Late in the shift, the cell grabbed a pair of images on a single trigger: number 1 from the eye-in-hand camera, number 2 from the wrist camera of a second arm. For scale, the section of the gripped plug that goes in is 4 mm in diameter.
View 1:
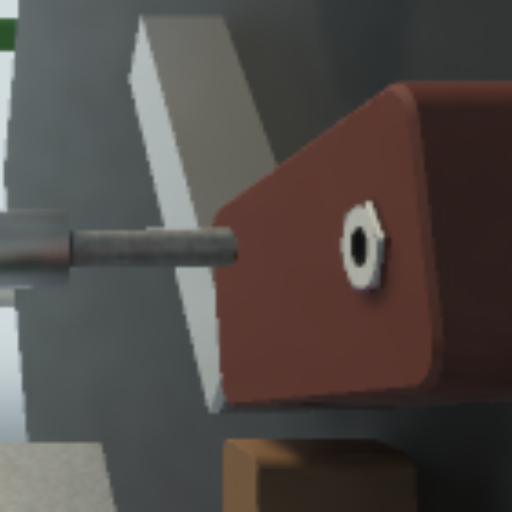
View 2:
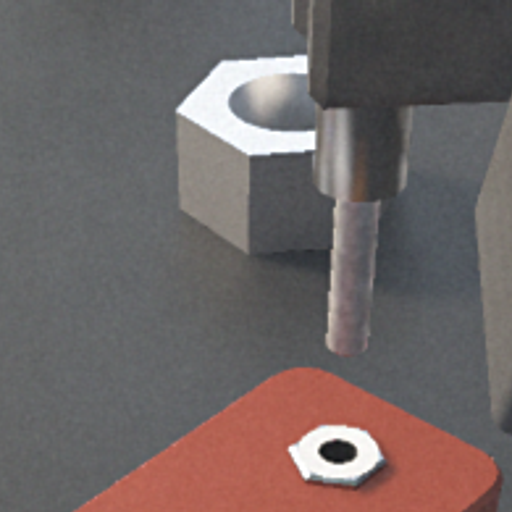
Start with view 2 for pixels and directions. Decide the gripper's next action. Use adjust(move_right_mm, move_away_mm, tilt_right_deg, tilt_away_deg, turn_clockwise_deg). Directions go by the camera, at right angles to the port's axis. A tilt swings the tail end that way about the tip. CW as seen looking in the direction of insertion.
adjust(-0.1, 0.0, 0, 0, 0)
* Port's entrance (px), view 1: [359, 247]
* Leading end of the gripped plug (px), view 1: [234, 248]
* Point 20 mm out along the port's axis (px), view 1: [170, 247]
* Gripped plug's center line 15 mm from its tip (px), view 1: [92, 248]
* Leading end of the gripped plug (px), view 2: [346, 348]
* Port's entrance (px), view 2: [338, 451]
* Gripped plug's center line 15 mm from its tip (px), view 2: [357, 209]
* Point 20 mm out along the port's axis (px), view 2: [350, 288]
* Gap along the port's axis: 13.2 mm
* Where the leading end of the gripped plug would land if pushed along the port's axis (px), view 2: [338, 452]
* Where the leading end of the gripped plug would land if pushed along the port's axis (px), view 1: [359, 248]
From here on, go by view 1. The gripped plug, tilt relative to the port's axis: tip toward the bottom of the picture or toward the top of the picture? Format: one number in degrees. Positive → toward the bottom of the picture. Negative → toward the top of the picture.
0
